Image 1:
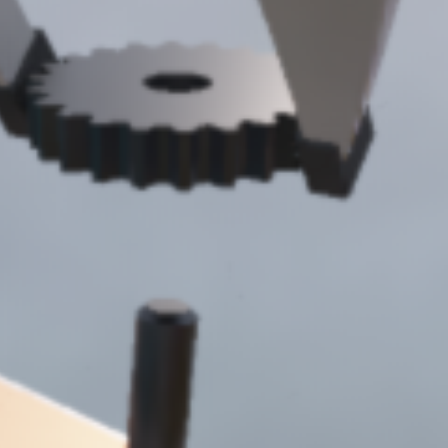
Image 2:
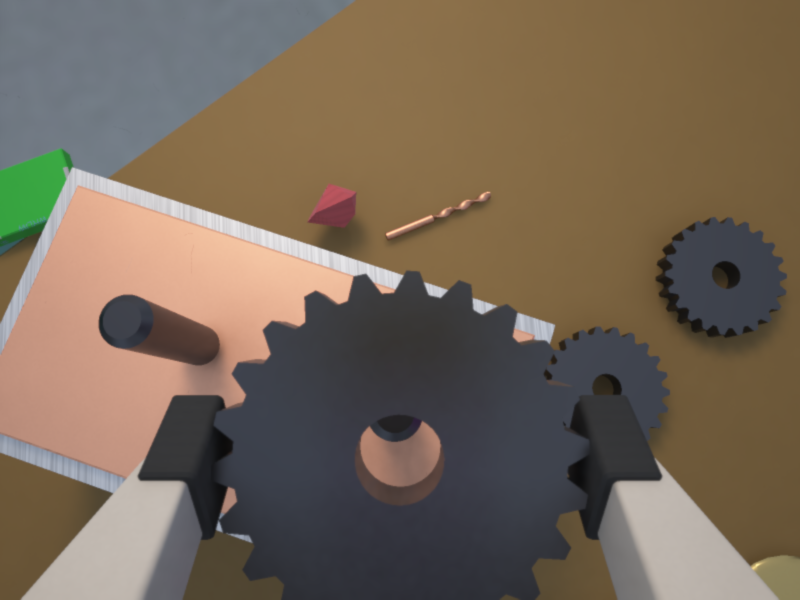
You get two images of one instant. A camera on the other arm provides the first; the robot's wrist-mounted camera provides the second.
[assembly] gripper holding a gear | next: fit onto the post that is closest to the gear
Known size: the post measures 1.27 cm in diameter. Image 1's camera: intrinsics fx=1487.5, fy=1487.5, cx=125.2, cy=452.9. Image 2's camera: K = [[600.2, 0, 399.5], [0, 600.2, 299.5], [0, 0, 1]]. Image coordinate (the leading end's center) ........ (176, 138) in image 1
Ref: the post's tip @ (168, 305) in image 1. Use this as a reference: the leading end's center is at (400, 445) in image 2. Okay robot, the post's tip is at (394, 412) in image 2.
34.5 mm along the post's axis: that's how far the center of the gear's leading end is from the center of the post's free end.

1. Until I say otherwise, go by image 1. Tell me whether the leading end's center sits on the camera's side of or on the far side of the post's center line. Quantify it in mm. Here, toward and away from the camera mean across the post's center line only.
5 mm to the camera's side

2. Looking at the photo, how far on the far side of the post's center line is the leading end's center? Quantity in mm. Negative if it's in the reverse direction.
-5

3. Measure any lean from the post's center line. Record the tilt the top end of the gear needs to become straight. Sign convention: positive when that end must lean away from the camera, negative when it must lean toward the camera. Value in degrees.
6°

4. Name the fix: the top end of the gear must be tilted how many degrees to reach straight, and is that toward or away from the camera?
6 degrees away from the camera

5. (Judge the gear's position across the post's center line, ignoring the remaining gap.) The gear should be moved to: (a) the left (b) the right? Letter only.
b

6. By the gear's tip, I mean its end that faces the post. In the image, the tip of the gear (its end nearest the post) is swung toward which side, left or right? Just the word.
right

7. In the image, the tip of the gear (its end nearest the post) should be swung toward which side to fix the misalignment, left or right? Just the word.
left
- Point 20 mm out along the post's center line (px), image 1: (176, 207)
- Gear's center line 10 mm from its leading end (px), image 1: (177, 85)
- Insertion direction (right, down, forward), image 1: [-0.07, 0.91, 0.41]
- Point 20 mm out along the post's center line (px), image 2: (393, 413)
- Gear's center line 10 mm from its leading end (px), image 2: (399, 458)
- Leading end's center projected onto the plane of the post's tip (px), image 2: (400, 436)
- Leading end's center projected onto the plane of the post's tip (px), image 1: (162, 313)

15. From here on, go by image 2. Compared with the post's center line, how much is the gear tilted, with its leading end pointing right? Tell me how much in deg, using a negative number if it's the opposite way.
1

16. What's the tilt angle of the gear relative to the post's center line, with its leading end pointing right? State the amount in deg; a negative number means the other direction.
1
